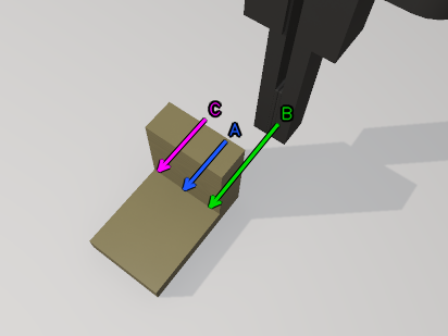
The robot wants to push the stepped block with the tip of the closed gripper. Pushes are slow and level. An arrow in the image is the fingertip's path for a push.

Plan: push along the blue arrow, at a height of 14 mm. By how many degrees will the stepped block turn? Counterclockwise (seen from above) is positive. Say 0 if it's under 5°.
0
